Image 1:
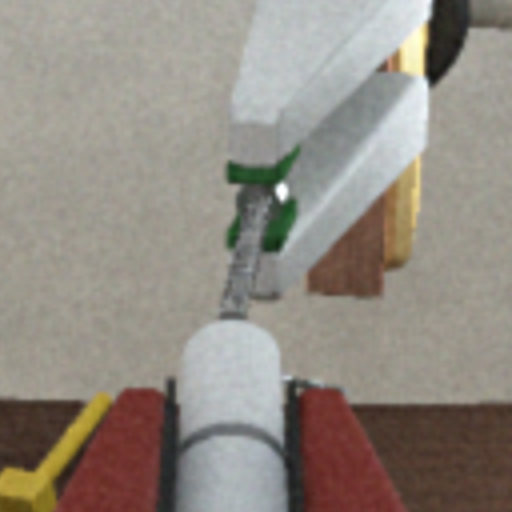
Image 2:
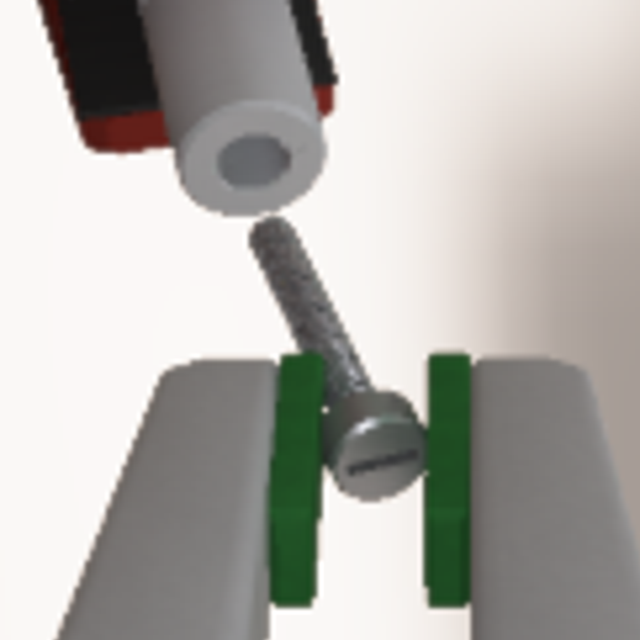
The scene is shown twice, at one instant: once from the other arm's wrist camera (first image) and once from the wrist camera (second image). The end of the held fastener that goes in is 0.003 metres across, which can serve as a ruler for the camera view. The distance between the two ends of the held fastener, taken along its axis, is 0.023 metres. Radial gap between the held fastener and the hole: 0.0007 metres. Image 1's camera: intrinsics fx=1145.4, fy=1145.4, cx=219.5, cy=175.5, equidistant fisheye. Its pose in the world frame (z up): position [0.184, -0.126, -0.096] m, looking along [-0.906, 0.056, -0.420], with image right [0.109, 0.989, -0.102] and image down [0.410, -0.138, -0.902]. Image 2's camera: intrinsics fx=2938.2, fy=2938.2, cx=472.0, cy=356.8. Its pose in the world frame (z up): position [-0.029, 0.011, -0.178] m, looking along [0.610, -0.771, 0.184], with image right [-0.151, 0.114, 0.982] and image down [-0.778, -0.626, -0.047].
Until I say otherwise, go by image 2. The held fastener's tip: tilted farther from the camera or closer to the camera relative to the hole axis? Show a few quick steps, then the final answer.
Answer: Tip at (270, 234)
20 mm back along its center line: (365, 426)
If it were straight, that would be at (330, 475)
The difference has a component of 34.4 px closer to the camera
At about 12.44 px/mm, that's 34.4 / 12.44 = 2.8 mm
Its tail end leans asin(2.8 / 20) = 8° that way, so its tip points farther from the camera
Answer: Farther

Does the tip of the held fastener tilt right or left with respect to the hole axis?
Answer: Left
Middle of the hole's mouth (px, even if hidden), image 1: (231, 357)
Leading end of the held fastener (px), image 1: (231, 319)
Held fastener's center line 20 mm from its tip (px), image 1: (258, 206)
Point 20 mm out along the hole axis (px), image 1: (232, 250)
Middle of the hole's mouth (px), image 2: (253, 163)
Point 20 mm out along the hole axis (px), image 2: (309, 392)
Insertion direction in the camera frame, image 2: [-0.21, -0.69, 0.69]
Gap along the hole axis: 6.5 mm
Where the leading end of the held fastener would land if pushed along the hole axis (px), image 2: (253, 163)
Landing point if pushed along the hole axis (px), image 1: (231, 357)
